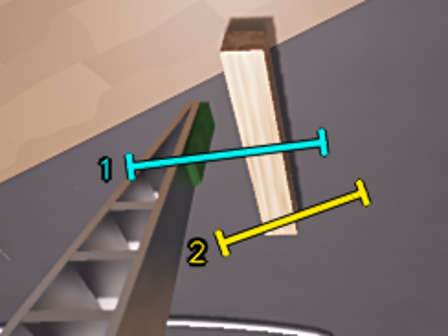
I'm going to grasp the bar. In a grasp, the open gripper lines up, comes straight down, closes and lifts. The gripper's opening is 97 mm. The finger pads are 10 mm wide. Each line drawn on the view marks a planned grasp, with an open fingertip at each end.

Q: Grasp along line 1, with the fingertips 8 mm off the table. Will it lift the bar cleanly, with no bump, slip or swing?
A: Yes.
